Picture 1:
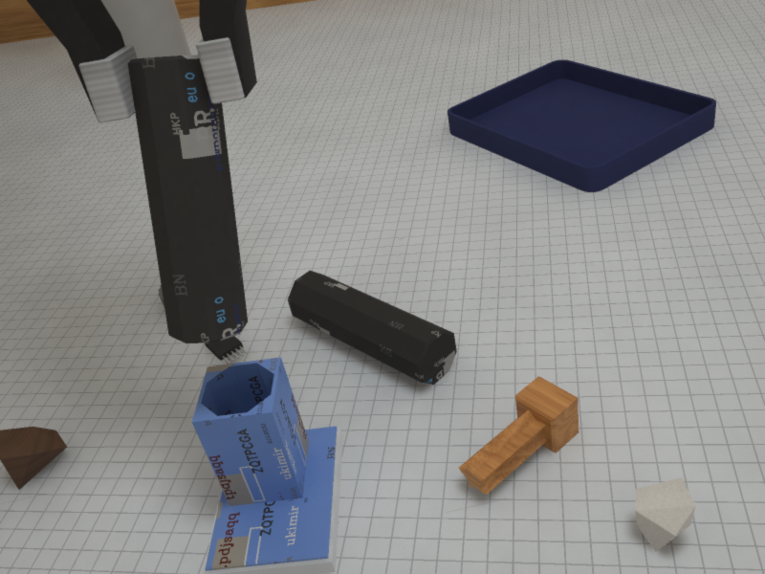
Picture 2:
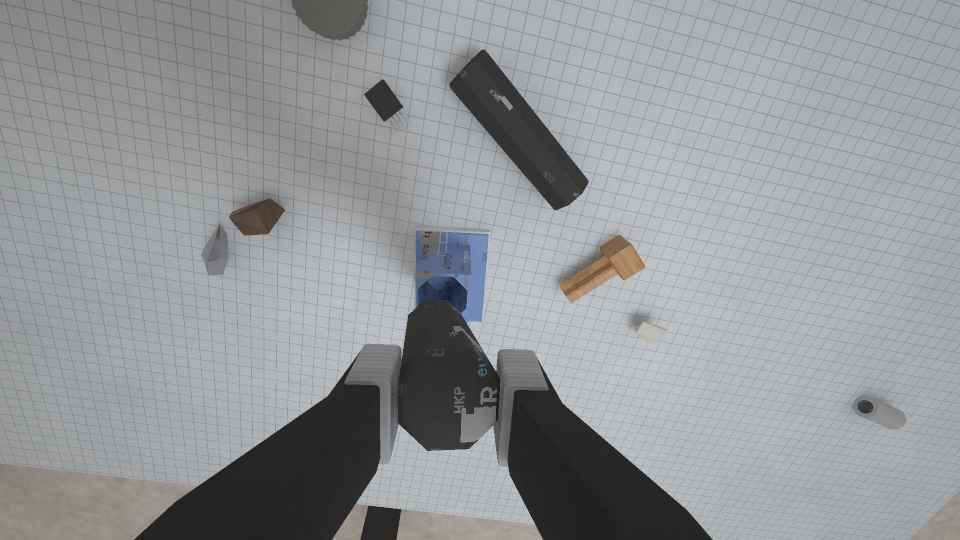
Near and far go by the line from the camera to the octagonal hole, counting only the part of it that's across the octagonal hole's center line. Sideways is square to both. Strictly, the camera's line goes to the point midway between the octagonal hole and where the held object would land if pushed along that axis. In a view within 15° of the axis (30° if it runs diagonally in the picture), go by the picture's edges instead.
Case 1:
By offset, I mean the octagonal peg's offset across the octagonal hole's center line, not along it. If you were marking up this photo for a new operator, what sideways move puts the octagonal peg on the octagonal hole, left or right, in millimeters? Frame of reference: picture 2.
Right, 2 mm
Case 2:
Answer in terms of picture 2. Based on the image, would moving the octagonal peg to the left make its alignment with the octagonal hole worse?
Yes
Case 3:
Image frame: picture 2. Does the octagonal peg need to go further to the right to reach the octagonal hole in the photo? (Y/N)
Y
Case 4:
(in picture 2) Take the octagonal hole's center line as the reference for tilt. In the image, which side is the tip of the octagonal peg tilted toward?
Left
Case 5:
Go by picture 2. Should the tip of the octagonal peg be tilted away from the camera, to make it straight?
No
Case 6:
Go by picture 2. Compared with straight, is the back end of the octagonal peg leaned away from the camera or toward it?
Toward the camera
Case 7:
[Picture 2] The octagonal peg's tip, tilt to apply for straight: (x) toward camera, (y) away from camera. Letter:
x
